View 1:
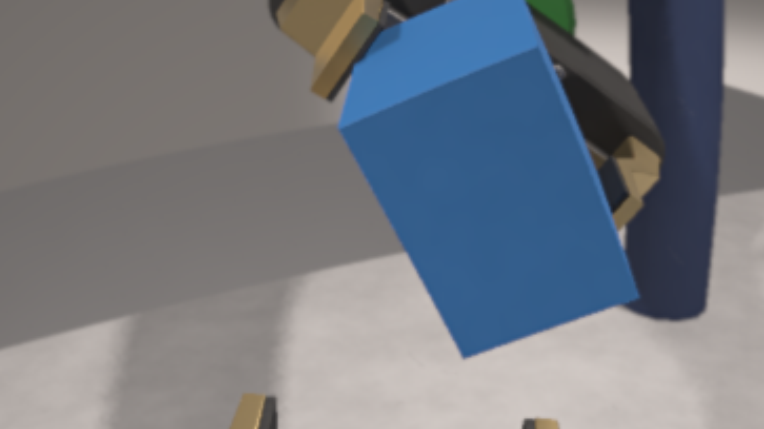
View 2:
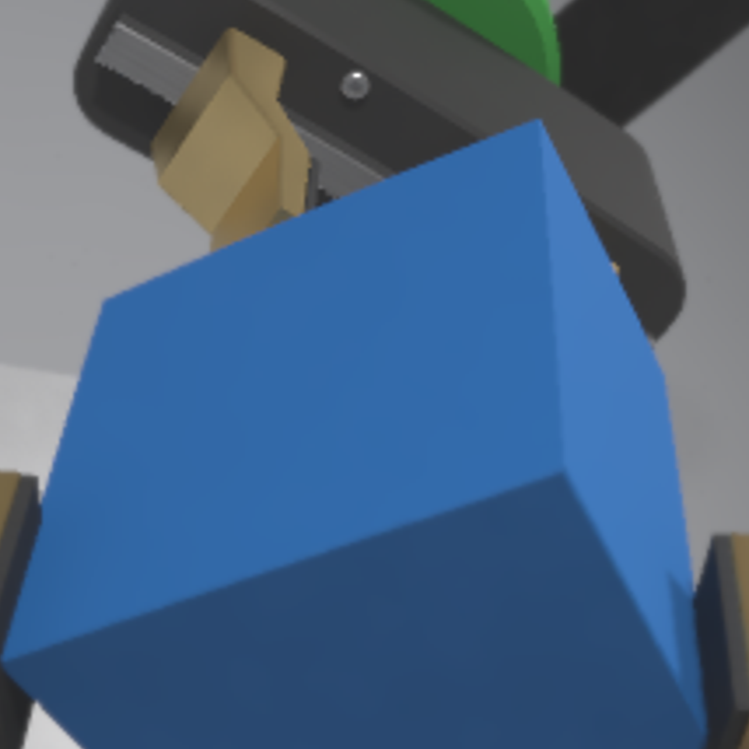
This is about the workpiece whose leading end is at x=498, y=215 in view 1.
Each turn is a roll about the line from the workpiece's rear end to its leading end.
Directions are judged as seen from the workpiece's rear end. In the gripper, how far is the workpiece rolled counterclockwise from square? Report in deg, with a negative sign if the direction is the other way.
31
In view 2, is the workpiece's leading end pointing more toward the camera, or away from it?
Away
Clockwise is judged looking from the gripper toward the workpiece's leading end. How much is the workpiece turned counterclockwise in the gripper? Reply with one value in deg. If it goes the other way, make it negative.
31
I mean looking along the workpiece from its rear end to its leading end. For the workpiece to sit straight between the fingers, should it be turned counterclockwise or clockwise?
Clockwise
